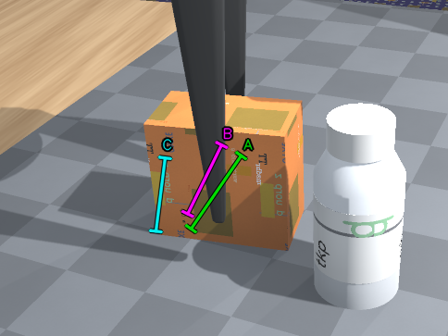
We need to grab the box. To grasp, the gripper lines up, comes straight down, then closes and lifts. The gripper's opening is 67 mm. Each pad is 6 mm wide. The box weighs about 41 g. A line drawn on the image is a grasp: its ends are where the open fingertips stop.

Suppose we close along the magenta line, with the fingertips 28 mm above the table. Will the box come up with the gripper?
Yes
